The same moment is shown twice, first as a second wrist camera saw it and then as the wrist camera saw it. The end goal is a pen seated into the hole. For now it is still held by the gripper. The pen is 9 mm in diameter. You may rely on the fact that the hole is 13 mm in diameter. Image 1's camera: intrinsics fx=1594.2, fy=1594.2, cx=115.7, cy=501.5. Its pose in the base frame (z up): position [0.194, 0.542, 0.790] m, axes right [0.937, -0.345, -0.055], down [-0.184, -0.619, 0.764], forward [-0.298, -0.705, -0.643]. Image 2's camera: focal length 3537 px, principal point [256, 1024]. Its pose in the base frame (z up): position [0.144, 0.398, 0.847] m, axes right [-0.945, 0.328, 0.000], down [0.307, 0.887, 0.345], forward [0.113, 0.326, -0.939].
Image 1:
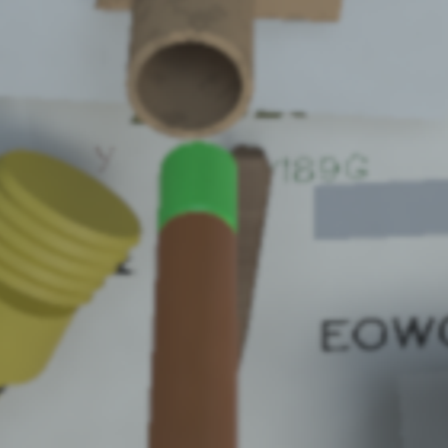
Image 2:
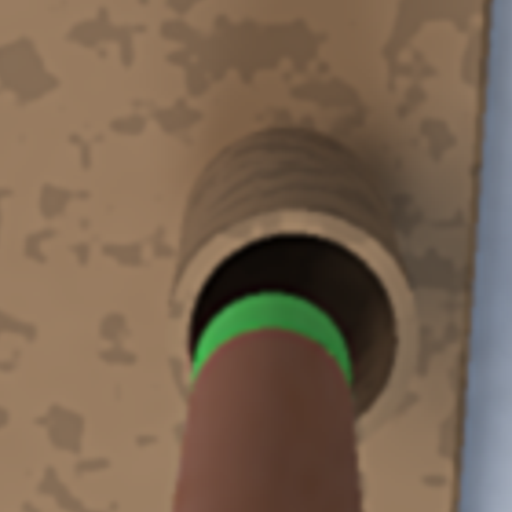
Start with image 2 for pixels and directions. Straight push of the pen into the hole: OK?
Yes. It's lined up and straight, so slide it straight in.
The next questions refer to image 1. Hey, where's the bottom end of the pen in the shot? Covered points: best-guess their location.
[198, 167]
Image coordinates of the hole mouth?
[189, 86]
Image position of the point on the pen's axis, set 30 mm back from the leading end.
[194, 349]
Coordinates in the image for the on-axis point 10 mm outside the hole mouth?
[187, 137]
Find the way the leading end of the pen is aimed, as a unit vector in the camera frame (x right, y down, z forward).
[0.05, -0.77, 0.64]
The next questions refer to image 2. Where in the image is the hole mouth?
[292, 338]
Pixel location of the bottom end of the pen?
[271, 369]
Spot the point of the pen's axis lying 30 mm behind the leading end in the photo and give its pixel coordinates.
[268, 470]
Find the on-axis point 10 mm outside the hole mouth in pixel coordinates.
[294, 366]
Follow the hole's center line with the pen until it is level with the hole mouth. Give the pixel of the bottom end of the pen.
[270, 329]
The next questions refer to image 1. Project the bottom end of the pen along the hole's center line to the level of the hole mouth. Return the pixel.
[200, 91]
